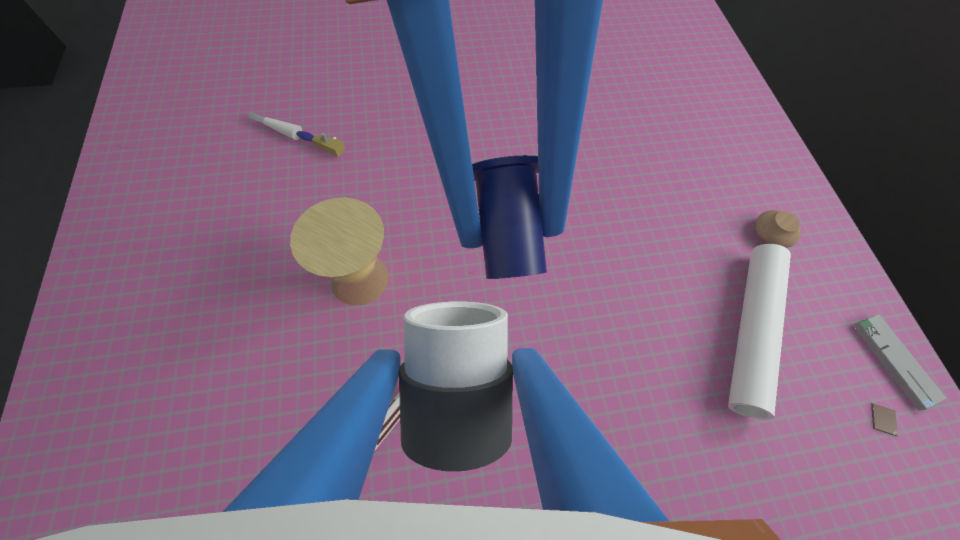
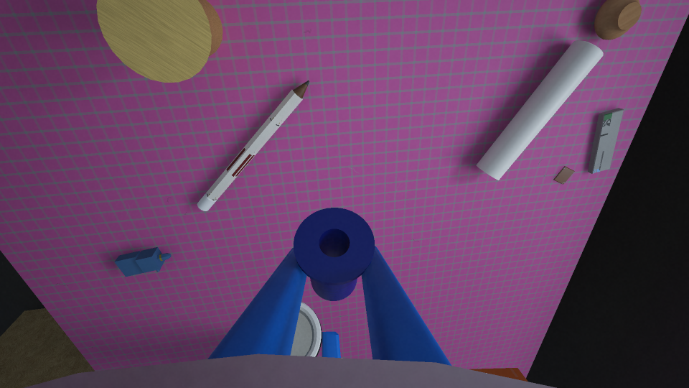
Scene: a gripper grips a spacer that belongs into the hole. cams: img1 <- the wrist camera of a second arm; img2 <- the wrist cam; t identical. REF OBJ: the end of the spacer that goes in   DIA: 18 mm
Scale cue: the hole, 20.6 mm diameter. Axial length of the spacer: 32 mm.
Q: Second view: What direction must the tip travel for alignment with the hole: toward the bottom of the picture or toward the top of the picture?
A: down
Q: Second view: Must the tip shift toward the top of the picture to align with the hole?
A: no
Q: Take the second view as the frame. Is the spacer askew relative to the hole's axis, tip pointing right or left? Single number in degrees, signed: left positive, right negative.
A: -7
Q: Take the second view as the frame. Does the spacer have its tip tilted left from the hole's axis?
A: no
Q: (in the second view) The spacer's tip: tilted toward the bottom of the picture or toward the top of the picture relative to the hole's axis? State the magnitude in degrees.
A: down, 7°
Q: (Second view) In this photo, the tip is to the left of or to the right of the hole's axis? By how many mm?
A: right, 17 mm
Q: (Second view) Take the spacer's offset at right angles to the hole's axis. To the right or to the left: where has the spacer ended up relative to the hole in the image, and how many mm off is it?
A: To the right, 17 mm
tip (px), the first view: [516, 275]
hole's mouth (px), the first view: [456, 313]
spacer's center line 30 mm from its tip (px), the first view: [505, 173]
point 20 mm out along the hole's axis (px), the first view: [455, 233]
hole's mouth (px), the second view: [286, 335]
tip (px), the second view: [333, 277]
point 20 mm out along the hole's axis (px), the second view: [284, 334]
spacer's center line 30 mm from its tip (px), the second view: [334, 245]
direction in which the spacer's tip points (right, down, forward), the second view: [-0.04, 0.55, 0.84]
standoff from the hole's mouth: 6 mm
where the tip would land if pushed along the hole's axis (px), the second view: [332, 280]
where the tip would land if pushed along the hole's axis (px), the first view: [516, 295]
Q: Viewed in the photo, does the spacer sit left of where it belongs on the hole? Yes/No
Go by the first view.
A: No
